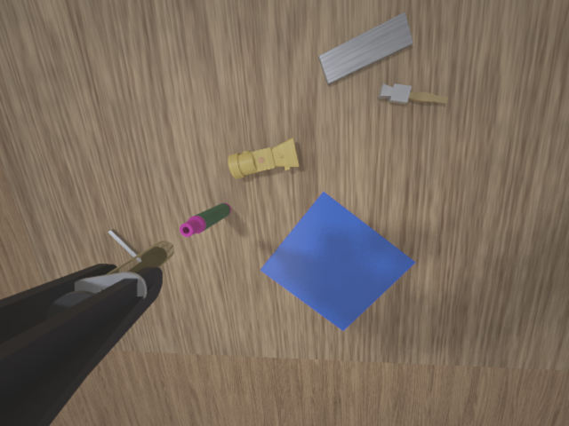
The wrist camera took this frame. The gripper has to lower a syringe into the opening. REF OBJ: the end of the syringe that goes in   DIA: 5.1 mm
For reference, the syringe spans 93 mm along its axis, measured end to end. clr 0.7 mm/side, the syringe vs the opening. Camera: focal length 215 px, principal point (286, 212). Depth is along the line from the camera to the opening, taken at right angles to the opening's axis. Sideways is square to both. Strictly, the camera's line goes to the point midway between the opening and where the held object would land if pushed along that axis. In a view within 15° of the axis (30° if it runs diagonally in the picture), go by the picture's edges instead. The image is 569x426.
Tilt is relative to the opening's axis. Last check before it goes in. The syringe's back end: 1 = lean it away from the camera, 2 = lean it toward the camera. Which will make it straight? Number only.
1

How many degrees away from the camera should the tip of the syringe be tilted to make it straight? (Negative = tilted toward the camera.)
-20°

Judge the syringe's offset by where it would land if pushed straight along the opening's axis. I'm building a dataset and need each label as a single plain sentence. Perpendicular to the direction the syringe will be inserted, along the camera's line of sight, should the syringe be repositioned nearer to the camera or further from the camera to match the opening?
It should be repositioned further from the camera.

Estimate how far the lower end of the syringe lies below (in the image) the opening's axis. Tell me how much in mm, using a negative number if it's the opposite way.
4.2

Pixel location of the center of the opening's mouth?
(186, 230)

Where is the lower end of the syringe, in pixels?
(170, 245)

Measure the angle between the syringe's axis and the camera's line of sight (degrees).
21°

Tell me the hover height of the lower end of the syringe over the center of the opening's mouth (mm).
28.7 mm

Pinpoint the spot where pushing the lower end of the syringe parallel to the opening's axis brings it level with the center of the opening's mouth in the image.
(191, 232)

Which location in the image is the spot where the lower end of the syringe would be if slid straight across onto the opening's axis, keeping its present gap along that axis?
(163, 242)
